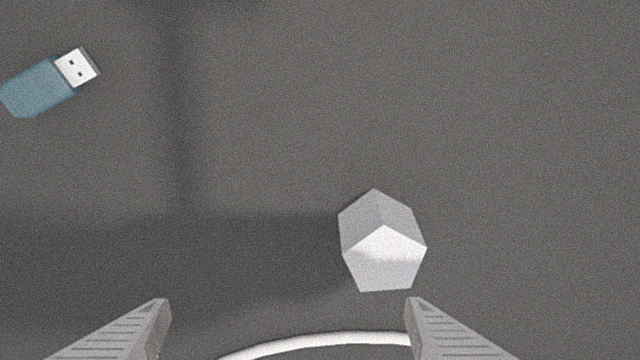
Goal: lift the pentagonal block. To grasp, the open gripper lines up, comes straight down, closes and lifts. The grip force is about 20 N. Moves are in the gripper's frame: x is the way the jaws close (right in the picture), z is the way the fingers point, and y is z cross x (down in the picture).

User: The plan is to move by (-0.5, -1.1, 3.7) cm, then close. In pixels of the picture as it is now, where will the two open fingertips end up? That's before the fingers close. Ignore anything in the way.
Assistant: (178, 233) and (380, 232)

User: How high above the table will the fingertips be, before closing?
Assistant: 1.7 cm

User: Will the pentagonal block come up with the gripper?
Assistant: No.

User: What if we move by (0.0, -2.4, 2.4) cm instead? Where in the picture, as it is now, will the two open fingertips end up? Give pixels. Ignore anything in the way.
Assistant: (179, 223) and (399, 223)

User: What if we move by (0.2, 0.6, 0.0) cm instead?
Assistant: (176, 319) and (407, 317)
